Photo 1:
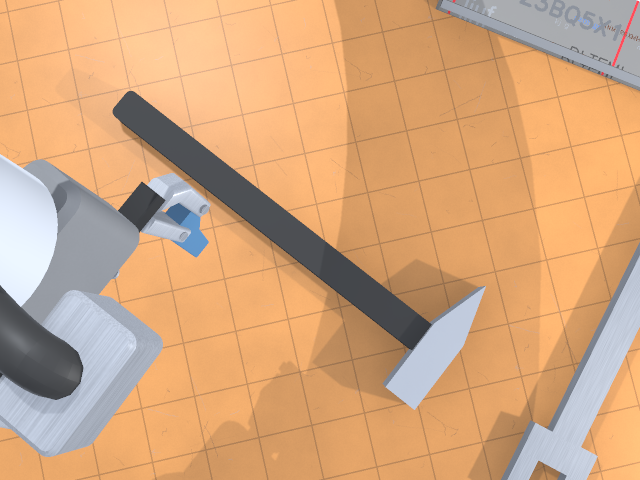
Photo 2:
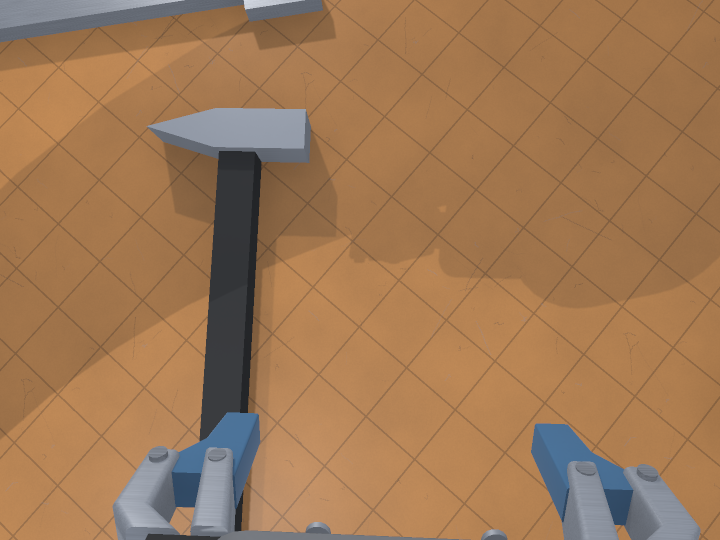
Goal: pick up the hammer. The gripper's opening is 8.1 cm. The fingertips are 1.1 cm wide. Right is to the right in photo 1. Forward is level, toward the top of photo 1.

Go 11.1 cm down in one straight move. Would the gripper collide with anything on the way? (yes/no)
no
